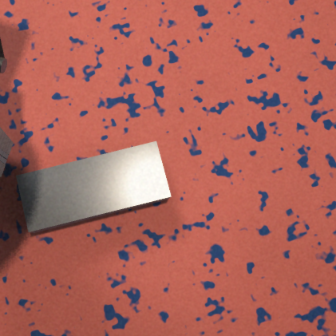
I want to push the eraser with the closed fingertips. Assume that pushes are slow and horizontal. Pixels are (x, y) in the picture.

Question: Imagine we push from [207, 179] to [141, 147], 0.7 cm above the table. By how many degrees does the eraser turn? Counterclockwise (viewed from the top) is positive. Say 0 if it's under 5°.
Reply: 25
